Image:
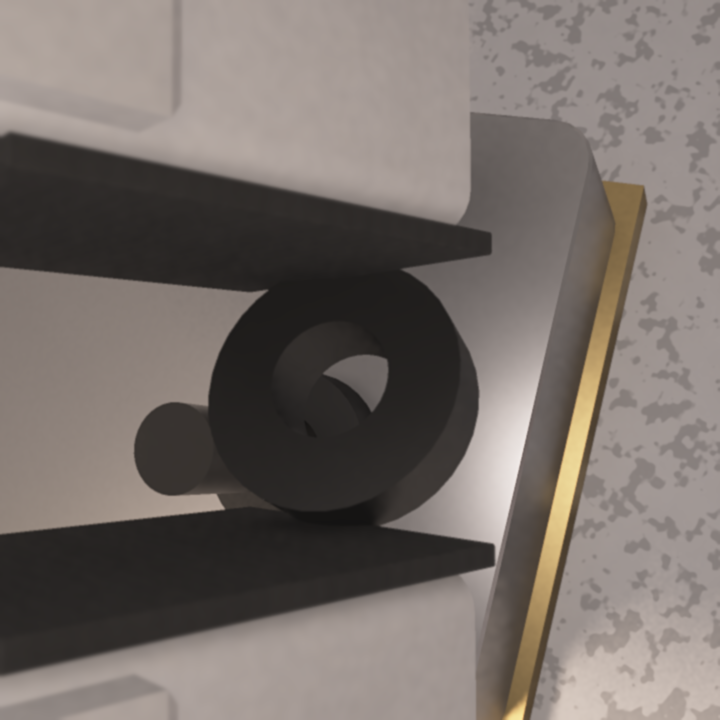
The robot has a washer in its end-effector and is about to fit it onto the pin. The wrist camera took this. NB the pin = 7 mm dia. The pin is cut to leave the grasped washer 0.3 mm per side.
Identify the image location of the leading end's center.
[357, 407]
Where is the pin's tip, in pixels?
[172, 448]
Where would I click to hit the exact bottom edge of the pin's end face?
[167, 495]
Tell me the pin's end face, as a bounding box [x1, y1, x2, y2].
[133, 402, 213, 495]
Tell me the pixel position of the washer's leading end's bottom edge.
[331, 530]
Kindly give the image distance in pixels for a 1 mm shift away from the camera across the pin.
11.4
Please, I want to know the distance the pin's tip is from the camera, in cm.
6.5 cm
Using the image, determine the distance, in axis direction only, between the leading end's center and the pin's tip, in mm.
2.4 mm
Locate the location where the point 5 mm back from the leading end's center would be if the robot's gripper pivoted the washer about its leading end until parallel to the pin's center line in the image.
[326, 402]
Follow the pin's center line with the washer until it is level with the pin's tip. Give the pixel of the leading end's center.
[370, 410]
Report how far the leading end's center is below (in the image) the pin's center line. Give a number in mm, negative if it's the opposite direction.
-4.0
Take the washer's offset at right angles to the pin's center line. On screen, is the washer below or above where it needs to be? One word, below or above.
above
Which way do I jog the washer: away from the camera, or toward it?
away
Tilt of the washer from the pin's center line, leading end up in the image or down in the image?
down
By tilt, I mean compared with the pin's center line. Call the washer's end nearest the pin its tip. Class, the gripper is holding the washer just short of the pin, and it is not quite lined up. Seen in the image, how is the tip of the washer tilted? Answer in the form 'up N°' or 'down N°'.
down 16°
